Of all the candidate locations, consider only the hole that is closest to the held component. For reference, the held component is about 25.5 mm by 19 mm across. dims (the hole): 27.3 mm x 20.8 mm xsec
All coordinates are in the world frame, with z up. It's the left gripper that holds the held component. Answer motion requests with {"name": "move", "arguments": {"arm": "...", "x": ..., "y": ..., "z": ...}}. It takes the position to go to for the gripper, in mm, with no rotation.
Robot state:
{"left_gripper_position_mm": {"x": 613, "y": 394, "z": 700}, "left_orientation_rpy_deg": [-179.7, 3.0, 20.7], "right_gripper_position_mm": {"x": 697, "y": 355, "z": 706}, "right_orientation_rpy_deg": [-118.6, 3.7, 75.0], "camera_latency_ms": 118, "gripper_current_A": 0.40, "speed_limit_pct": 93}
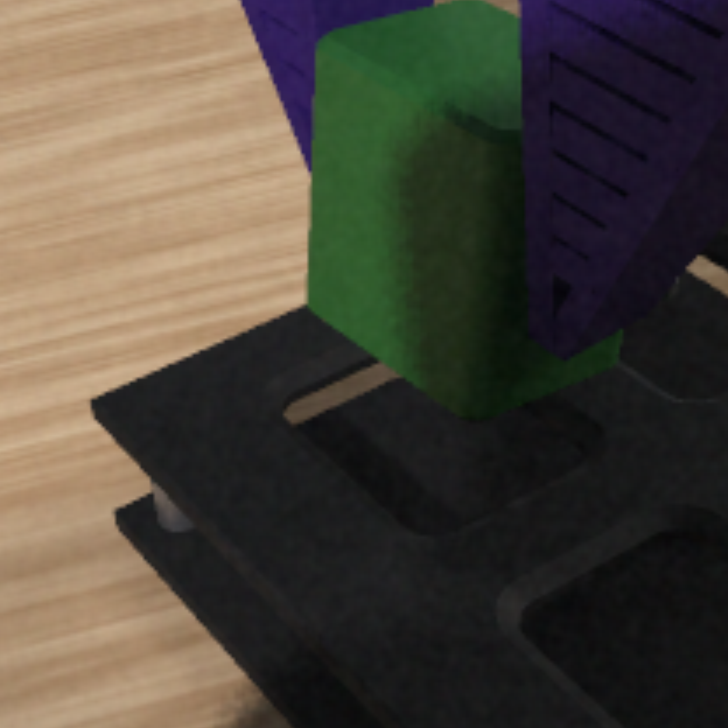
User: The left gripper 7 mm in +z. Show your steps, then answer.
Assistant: Now at {"x": 613, "y": 394, "z": 700}
Move by {"x": 0, "y": 0, "z": 7}
x: 613 + 0 = 613
y: 394 + 0 = 394
z: 700 + 7 = 707
Answer: {"name": "move", "arguments": {"arm": "left", "x": 613, "y": 394, "z": 707}}

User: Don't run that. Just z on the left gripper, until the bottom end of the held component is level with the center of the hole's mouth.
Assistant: {"name": "move", "arguments": {"arm": "left", "x": 613, "y": 394, "z": 689}}
